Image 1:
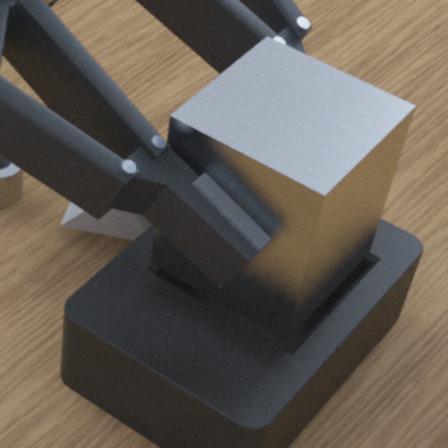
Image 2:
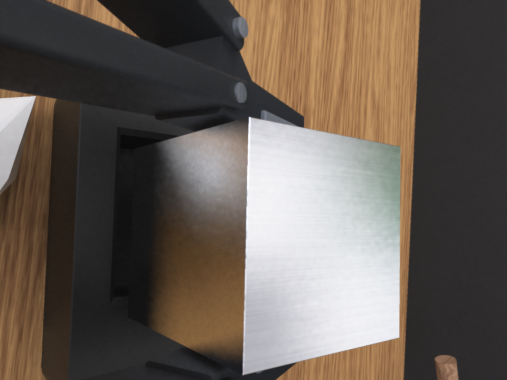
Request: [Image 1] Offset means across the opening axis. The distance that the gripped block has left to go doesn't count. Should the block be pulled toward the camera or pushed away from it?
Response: pushed
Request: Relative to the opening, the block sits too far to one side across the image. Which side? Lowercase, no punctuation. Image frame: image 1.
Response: left
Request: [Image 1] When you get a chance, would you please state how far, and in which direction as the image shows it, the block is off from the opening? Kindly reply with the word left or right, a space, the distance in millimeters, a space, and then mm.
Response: left 2 mm
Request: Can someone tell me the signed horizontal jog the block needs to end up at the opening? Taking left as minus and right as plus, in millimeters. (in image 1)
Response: +2 mm
